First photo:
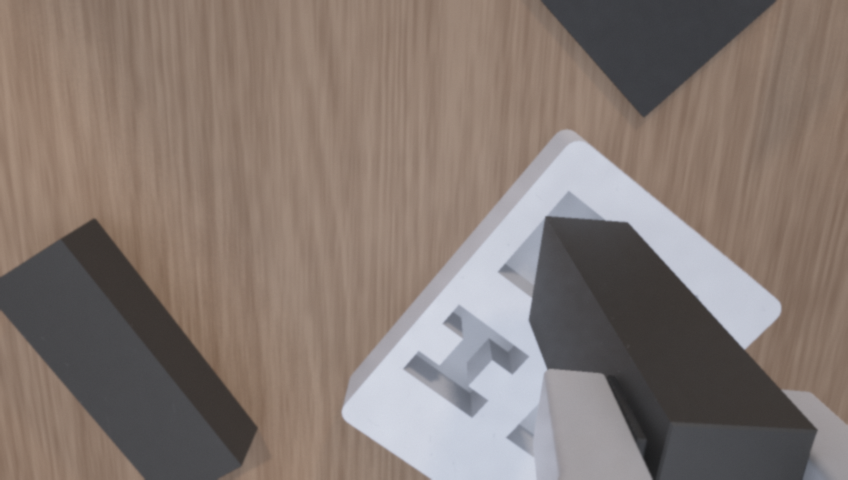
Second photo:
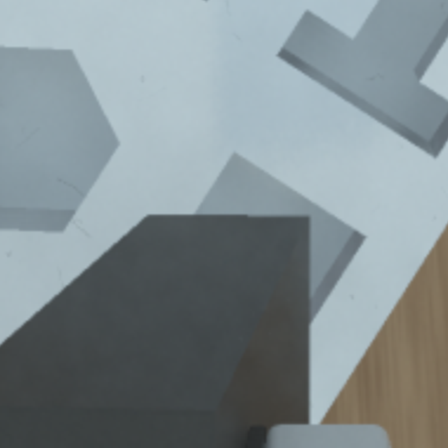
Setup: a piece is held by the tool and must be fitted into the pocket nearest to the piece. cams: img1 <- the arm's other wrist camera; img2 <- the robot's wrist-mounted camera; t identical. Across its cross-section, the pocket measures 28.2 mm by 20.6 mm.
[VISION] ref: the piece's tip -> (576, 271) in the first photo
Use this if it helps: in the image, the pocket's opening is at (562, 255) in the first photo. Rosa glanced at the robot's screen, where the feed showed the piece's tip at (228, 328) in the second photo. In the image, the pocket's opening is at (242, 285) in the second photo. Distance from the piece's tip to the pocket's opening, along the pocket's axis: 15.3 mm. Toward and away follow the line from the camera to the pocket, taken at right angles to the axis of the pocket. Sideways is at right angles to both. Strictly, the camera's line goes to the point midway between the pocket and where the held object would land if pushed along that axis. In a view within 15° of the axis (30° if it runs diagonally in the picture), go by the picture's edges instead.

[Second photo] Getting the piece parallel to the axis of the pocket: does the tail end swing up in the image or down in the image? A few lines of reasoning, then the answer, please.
Tip at (228, 328)
30 mm back along its center line: (189, 399)
If it were straight, that would be at (208, 413)
The difference has a component of 13.5 px up in the image
At about 9.96 px/mm, that's 13.5 / 9.96 = 1.4 mm
Its tail end leans asin(1.4 / 30) = 3° that way, so its tip points down in the image
Final answer: Down
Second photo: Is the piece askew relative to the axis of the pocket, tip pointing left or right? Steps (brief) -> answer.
Tip at (228, 328)
30 mm back along its center line: (189, 399)
If it were straight, that would be at (208, 413)
The difference has a component of 19.8 px left
At about 9.93 px/mm, that's 19.8 / 9.93 = 2.0 mm
Its tail end leans asin(2.0 / 30) = 4° that way, so its tip points right
Final answer: Right
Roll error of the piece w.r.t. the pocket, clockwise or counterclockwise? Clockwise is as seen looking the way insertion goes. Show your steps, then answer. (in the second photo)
Across its tip, its midline runs from (147, 327) to (310, 329)
Matched to the pocket, that would run from (161, 282) to (296, 374)
So it's rolled about 33° counterclockwise
Final answer: Counterclockwise
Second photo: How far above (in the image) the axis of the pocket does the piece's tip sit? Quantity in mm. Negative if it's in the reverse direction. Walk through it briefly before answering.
Tip at (228, 328), pocket at (242, 285)
Gap along the axis ≈ 15.3 mm
Pushed straight in, it lands at (236, 295)
Its miss has a component of 10.2 px down in the image
Scale that way ≈ 7.68 px/mm
Offset = 10.2 / 7.68 = 1.3 mm
Final answer: -1.3
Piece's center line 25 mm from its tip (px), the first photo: (605, 320)
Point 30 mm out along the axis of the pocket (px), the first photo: (584, 300)
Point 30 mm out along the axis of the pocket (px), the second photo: (226, 354)
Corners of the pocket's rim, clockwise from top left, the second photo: (234, 151), (366, 236), (249, 418), (117, 333)
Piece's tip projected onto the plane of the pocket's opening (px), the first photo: (565, 250)
